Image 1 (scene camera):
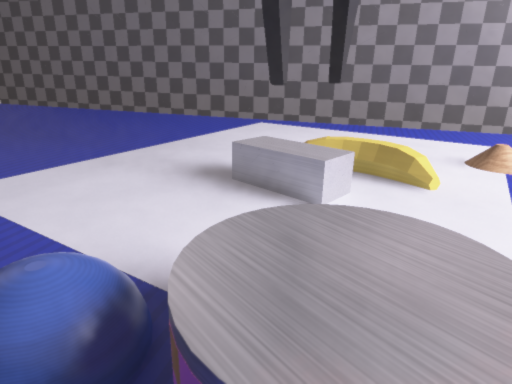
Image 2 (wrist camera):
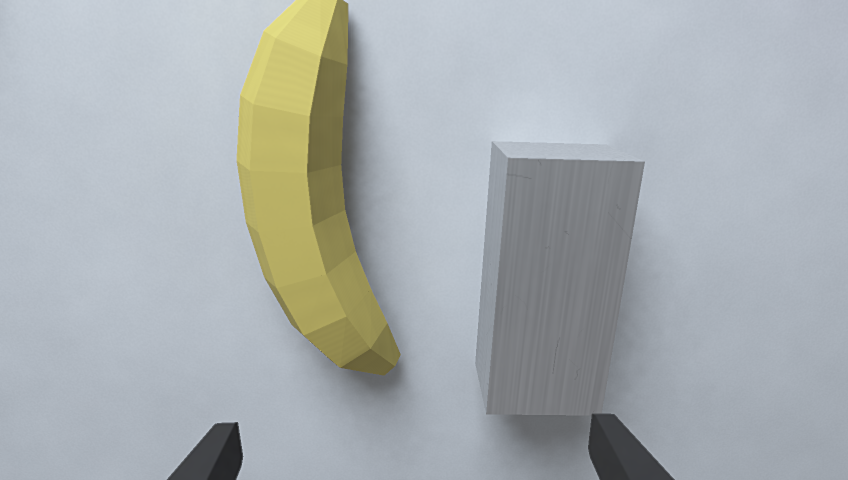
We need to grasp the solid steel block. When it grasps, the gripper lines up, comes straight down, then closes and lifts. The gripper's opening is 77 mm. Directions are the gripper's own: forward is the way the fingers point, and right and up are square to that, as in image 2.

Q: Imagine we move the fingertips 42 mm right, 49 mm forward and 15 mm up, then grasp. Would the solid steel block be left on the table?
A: No.

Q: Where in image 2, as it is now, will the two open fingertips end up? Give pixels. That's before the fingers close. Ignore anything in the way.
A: (424, 282) and (679, 277)

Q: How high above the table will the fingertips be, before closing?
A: 21 mm

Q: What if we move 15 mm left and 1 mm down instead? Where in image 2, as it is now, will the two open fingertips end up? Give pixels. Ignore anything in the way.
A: (173, 444) and (523, 435)

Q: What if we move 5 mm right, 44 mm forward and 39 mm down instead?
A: (312, 444) and (549, 438)
